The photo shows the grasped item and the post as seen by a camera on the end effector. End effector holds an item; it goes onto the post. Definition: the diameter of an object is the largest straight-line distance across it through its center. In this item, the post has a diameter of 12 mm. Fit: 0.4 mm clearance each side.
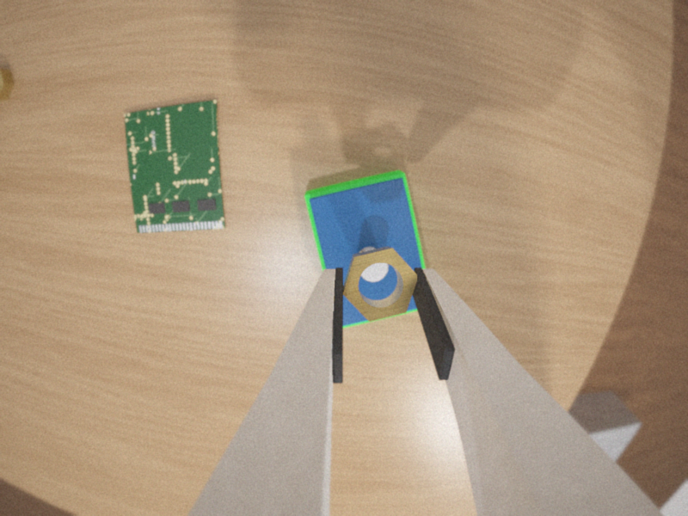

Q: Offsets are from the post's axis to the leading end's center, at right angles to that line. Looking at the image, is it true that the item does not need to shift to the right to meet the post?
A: No

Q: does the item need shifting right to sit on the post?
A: yes

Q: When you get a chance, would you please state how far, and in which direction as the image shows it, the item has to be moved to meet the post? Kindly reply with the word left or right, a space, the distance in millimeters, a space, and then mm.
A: right 1.0 mm
